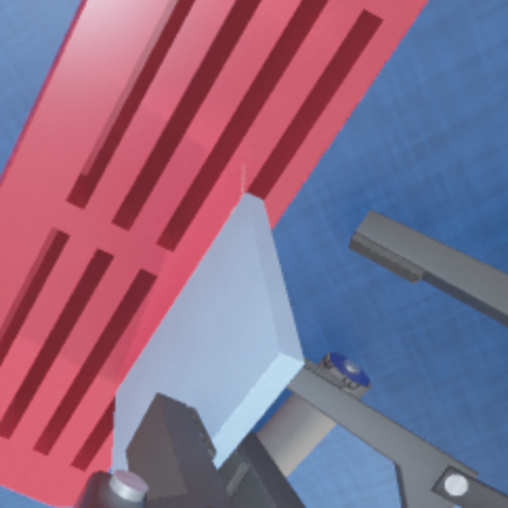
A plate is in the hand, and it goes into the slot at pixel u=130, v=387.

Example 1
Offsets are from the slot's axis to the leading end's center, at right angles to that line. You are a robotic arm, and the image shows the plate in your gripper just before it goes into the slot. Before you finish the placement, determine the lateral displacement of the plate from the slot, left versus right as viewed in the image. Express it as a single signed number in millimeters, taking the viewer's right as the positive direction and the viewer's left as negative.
+14.4 mm
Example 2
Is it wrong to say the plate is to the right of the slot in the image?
No
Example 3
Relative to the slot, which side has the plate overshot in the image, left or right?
Right
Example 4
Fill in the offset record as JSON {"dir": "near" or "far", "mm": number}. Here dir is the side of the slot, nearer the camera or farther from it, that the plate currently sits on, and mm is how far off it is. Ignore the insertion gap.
{"dir": "near", "mm": 24.8}
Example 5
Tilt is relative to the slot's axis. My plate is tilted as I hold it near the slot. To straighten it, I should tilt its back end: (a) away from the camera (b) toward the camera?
b
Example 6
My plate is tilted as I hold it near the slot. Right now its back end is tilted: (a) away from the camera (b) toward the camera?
a
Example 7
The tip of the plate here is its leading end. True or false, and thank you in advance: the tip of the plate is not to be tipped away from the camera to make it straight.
False
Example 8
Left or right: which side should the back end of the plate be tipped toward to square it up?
Right
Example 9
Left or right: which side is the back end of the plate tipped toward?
Left
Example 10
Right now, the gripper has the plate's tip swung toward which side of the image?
Right
